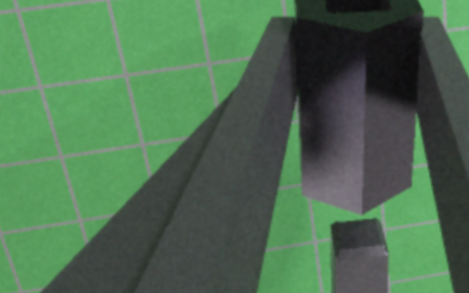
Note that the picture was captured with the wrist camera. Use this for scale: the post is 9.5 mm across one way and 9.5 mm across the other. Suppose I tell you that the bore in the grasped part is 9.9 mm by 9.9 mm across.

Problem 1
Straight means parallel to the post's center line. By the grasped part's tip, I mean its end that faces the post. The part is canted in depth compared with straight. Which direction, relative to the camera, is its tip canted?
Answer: Away from the camera
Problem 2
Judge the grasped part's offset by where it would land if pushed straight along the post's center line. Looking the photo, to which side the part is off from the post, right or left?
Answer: Left
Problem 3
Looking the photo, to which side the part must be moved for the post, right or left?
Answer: Right
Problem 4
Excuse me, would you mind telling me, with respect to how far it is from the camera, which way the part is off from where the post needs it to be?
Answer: Too far from the camera
